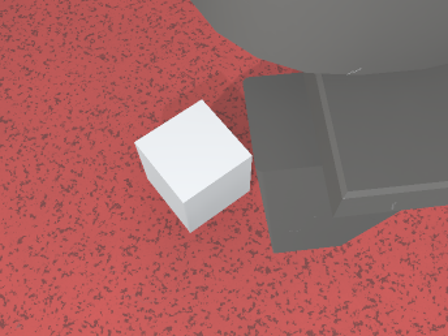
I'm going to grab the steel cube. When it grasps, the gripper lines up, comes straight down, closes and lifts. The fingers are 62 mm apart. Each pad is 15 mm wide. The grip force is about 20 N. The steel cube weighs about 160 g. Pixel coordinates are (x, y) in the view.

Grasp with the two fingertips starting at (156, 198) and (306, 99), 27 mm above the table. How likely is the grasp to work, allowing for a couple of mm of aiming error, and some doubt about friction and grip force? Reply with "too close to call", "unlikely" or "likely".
too close to call
